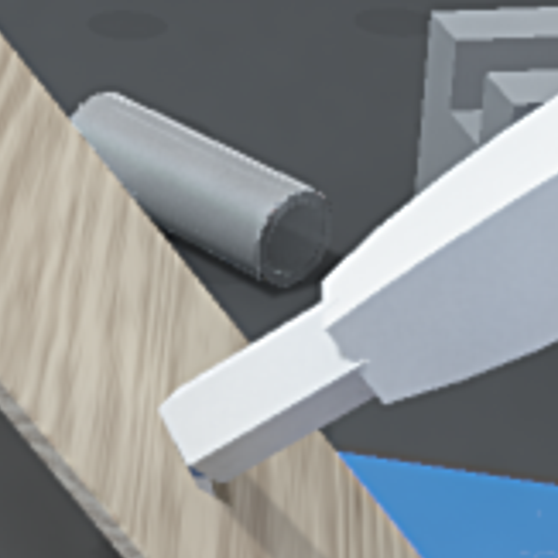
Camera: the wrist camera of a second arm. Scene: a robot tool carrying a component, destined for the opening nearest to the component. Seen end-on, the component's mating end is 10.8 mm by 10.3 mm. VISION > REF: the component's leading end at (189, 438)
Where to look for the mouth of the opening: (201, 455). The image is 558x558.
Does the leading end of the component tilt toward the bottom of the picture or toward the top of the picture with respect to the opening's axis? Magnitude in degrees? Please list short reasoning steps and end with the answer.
Leading end at (189, 438)
30 mm back along its center line: (438, 291)
If it were straight, that would be at (439, 293)
The difference has a component of 2.3 px toward the top of the picture
At about 10.42 px/mm, that's 2.3 / 10.42 = 0.2 mm
Its rear end leans asin(0.2 / 30) = 0° that way
=> 0°
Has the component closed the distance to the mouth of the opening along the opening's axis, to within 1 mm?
yes
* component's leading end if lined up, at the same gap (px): (202, 454)
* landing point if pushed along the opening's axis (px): (188, 439)
